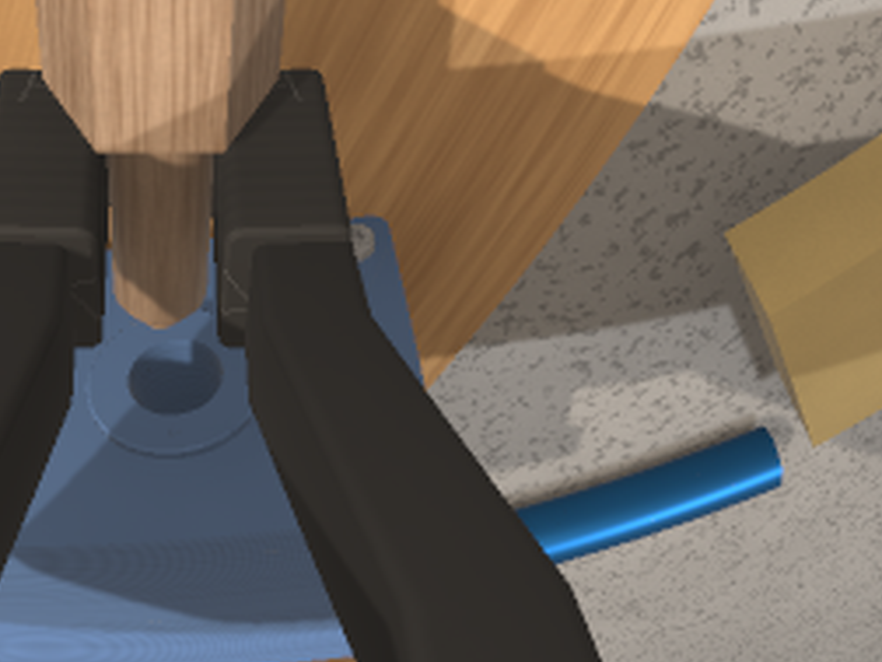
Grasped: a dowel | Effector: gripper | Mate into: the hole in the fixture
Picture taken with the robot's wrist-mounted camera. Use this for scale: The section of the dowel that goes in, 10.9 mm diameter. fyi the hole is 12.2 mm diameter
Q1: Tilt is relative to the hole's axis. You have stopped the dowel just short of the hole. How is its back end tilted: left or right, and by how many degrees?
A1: Right, 9°

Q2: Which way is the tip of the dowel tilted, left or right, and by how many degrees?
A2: Left, 9 degrees

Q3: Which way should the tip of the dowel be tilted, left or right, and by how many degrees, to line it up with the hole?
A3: Right, 9 degrees

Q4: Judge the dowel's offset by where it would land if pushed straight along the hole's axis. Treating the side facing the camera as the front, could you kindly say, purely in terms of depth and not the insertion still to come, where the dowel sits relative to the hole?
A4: Behind it

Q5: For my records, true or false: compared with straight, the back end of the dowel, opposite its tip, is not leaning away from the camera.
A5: True
